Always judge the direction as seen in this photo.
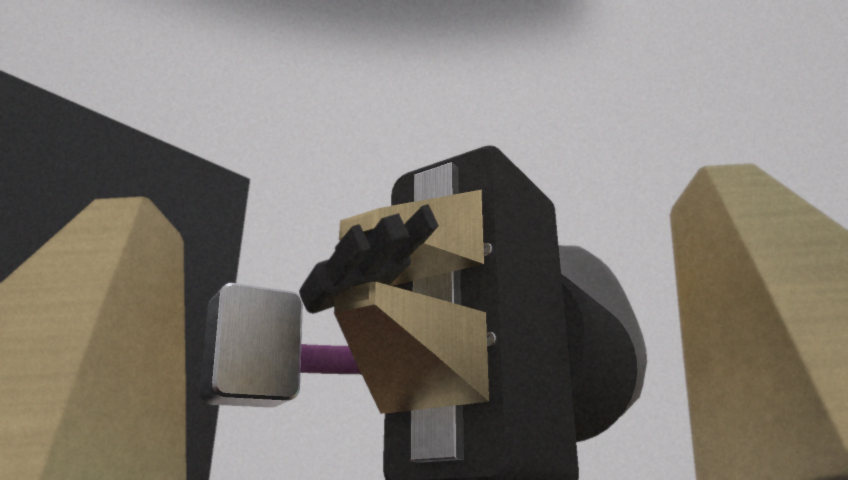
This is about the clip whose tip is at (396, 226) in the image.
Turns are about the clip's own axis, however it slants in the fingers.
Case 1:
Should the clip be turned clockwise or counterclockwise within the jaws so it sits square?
clockwise
